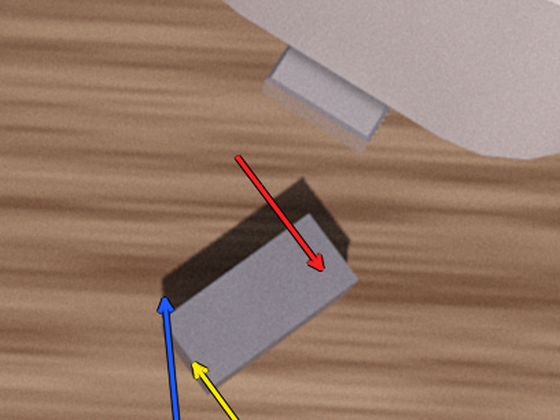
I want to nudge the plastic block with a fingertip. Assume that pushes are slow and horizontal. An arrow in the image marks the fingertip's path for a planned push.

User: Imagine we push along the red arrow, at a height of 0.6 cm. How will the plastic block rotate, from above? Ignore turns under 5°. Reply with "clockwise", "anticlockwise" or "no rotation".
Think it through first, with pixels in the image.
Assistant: The push goes from [237, 157] to [321, 268].
In the image, it goes mostly down.
The center of mass is at [256, 308]. Projected to the push's height, it's at [253, 313].
The push's line passes right of the center of mass.
Pushing down, right of the center of mass, turns it clockwise.
Answer: clockwise
